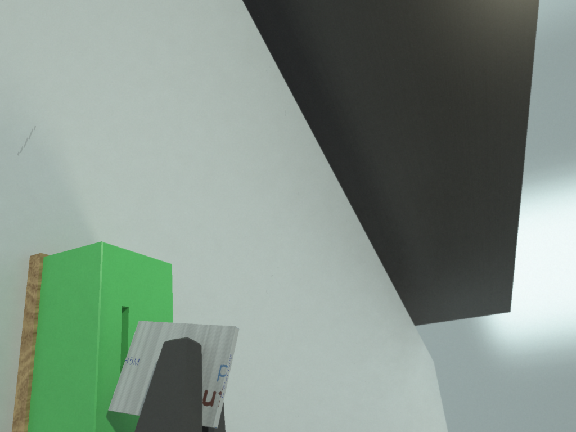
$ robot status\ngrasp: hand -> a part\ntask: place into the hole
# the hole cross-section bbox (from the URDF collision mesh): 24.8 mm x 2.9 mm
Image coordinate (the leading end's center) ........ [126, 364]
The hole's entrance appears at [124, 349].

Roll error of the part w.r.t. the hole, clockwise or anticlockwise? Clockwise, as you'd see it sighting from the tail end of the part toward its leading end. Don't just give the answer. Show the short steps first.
Across its leading end, its midline runs from [110, 410] to [140, 321]
Matched to the hole, that would run from [118, 411] to [133, 319]
So it's rolled about 15° clockwise
=> Clockwise
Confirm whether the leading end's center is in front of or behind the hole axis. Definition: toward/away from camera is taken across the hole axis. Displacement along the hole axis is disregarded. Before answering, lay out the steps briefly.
Leading end at [126, 364], hole at [124, 349]
Gap along the axis ≈ 4.5 mm
Pushed straight in, it lands at [113, 366]
Its miss has a component of 12.0 px toward the viewer
Scale that way ≈ 2.56 px/mm
Offset = 12.0 / 2.56 = 4.7 mm
=> In front
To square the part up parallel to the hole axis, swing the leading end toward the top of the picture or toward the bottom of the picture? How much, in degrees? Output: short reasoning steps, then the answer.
Leading end at [126, 364]
30 mm back along its center line: [220, 374]
If it were straight, that would be at [220, 350]
The difference has a component of 23.6 px toward the bottom of the picture
At about 4.16 px/mm, that's 23.6 / 4.16 = 5.7 mm
Its tail end leans asin(5.7 / 30) = 11° that way, so its leading end points toward the top of the picture
=> Down, 11 degrees
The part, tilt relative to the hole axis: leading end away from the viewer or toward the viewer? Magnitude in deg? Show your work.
Leading end at [126, 364]
30 mm back along its center line: [220, 374]
If it were straight, that would be at [220, 350]
The difference has a component of 1.0 px toward the viewer
At about 2.06 px/mm, that's 1.0 / 2.06 = 0.5 mm
Its tail end leans asin(0.5 / 30) = 1° that way, so its leading end points away from the viewer
=> Away, 1 degree
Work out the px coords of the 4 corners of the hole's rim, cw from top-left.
[121, 306], [128, 307], [127, 394], [119, 394]
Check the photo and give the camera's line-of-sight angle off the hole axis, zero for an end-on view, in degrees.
48 degrees
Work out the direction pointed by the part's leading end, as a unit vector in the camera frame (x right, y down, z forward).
[-0.93, 0.04, 0.38]
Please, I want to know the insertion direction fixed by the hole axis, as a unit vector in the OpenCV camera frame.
[-0.92, 0.22, 0.32]
